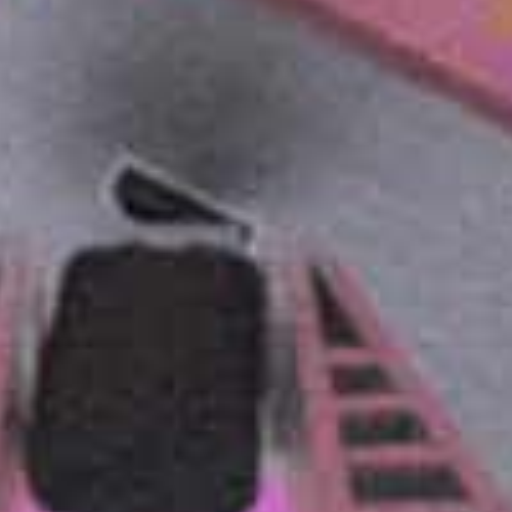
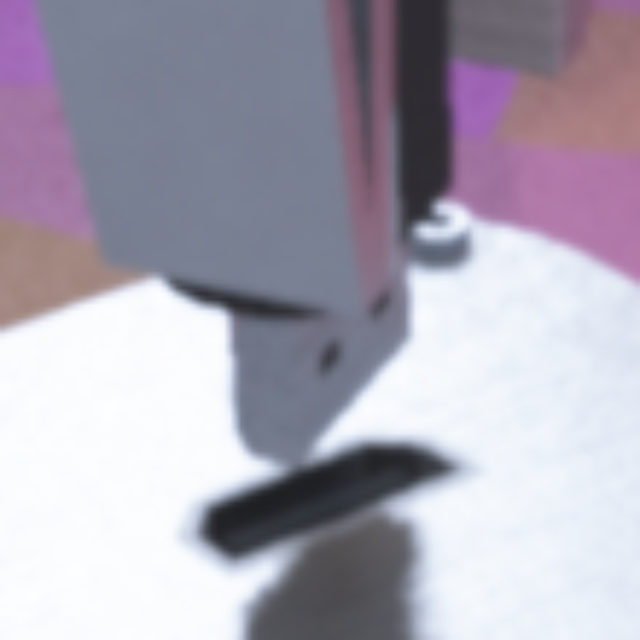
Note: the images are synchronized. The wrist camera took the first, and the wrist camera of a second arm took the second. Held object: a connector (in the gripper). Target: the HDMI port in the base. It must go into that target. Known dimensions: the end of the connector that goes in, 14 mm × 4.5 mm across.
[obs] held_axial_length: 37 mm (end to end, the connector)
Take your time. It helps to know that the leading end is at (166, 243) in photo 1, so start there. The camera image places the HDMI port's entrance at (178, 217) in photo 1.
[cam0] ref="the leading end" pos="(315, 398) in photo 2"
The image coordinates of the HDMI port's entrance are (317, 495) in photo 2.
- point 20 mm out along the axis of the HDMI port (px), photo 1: (167, 312)
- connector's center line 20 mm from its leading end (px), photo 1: (155, 354)
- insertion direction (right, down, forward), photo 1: [0.06, -0.35, 0.93]
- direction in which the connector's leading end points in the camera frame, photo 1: [0.06, -0.40, 0.92]
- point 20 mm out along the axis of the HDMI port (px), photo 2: (323, 135)
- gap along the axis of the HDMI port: 5 mm
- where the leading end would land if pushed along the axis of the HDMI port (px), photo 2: (314, 484)
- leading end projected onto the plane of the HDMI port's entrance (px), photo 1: (169, 222)
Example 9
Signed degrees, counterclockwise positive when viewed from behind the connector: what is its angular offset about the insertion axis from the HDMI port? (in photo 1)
+27
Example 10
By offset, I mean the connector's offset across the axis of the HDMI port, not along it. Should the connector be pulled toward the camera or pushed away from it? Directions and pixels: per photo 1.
pulled
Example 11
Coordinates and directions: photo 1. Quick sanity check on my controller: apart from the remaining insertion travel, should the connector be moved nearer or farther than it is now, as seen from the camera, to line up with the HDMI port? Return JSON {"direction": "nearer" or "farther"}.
{"direction": "nearer"}
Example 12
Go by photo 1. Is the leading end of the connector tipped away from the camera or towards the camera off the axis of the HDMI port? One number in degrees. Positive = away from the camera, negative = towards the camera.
-3
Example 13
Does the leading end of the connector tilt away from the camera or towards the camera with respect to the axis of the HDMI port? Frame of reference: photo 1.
towards
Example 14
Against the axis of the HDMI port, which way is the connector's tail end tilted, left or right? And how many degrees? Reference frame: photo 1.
0 degrees
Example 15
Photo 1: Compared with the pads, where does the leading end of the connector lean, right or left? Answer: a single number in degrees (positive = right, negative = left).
3
